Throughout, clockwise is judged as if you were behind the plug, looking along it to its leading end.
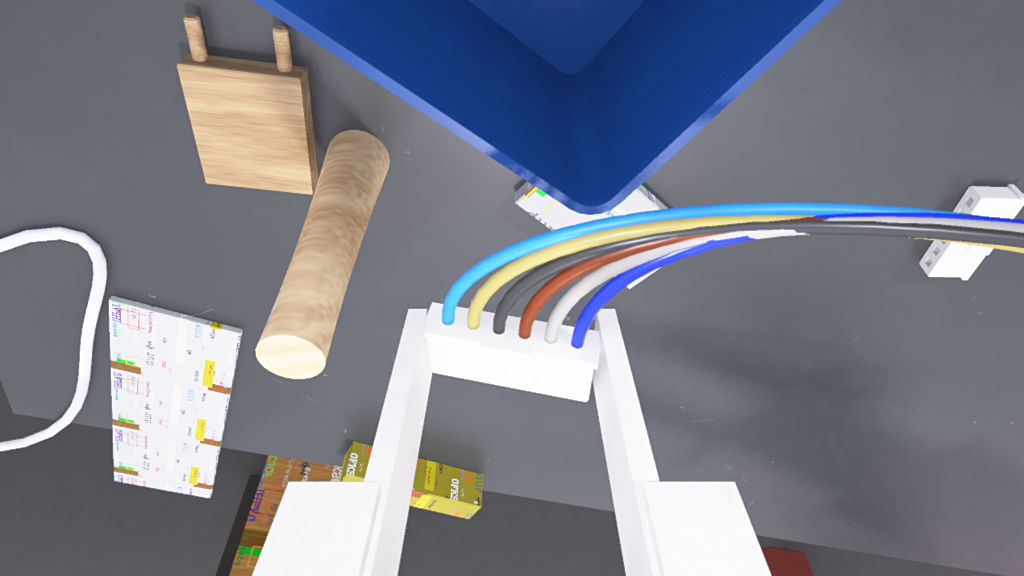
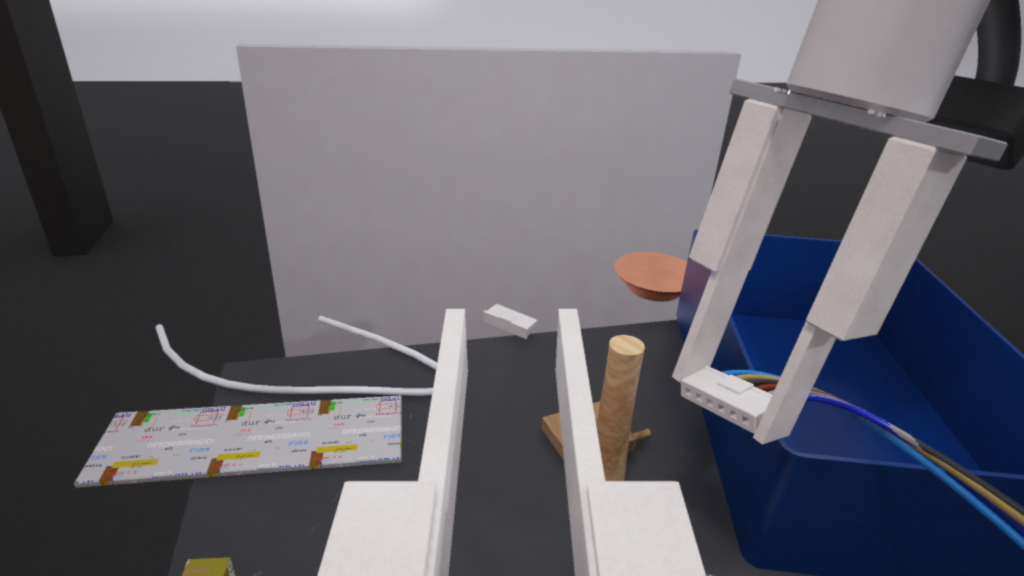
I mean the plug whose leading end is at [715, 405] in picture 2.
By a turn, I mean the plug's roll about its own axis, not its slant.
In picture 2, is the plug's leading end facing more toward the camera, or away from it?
toward

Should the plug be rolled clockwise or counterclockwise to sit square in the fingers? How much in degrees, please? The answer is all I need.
13° counterclockwise
